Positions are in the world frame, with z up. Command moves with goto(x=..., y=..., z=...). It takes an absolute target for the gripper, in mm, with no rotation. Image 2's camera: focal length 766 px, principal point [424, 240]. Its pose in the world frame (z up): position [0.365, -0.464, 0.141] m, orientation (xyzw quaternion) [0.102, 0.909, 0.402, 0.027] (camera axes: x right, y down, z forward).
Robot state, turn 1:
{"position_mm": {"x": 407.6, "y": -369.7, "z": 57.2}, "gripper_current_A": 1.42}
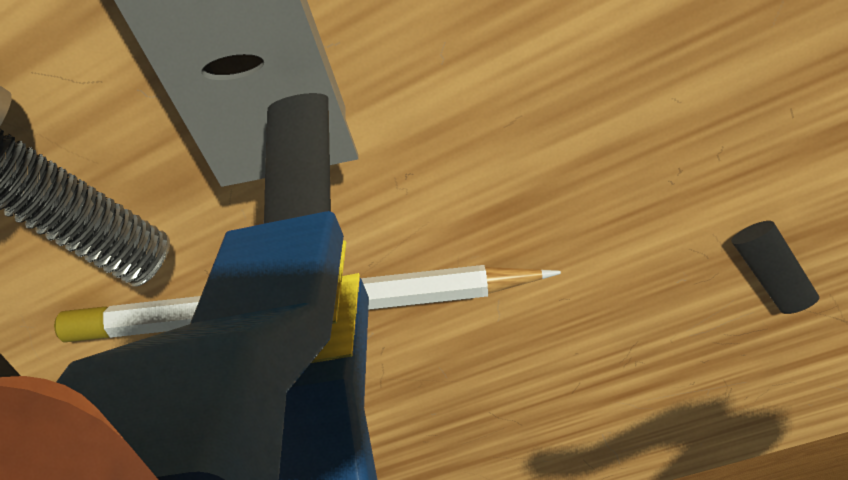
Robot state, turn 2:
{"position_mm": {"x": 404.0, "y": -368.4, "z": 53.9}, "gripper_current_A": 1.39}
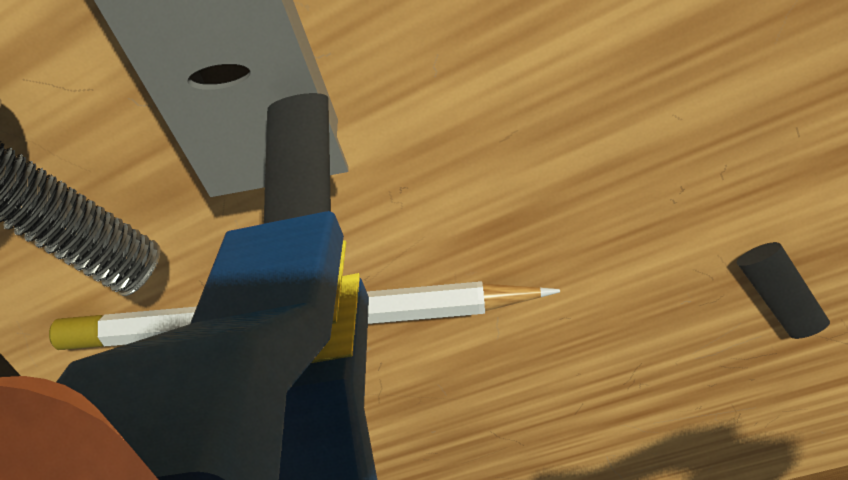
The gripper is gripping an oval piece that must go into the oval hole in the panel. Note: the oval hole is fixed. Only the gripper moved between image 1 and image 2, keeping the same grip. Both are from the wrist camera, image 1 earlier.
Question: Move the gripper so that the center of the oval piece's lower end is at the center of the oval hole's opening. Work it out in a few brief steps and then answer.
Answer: Now at {"x": 404.0, "y": -368.4, "z": 53.9}
Move by {"x": 13.9, "y": -7.2, "z": -3.6}
x: 404.0 + 13.9 = 417.9
y: -368.4 - 7.2 = -375.6
z: 53.9 - 3.6 = 50.3
Answer: goto(x=417.9, y=-375.6, z=50.3)
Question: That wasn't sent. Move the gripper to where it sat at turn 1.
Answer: goto(x=407.6, y=-369.7, z=57.2)
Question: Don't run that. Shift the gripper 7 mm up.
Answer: goto(x=404.0, y=-368.4, z=60.9)
